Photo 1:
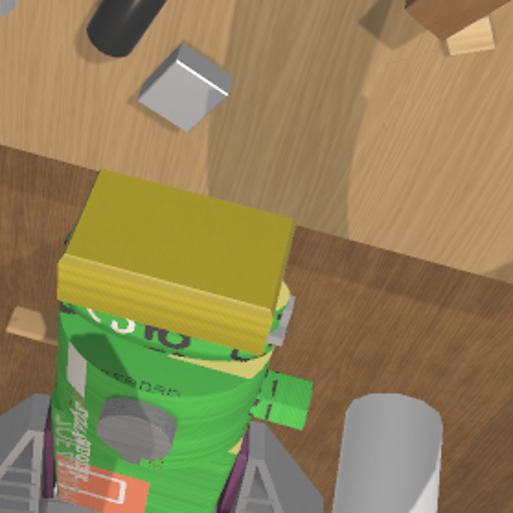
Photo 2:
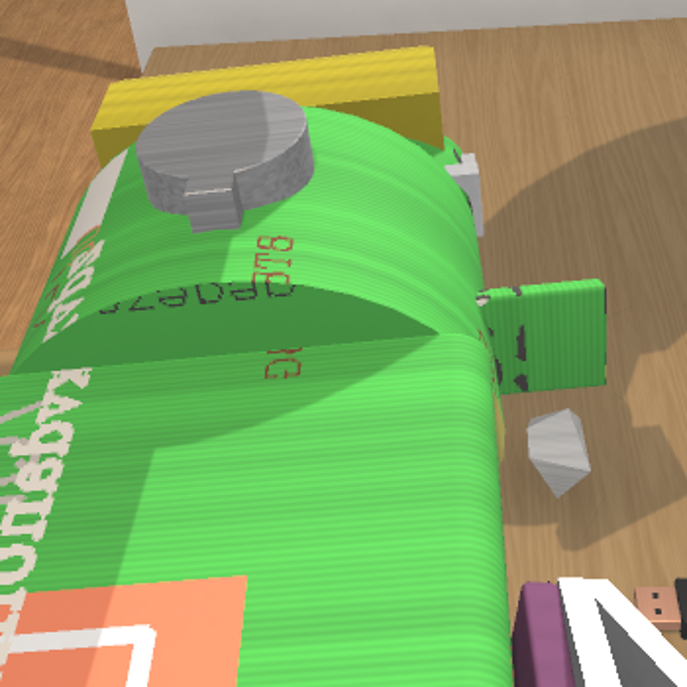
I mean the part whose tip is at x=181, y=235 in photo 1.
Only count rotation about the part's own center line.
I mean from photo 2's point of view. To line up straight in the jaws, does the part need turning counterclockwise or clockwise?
clockwise
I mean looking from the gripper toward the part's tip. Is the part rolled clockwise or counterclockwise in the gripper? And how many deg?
counterclockwise, 10°
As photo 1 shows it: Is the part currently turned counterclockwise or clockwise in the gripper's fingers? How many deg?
clockwise, 10°
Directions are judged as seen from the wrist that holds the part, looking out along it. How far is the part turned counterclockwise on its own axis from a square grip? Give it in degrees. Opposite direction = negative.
10
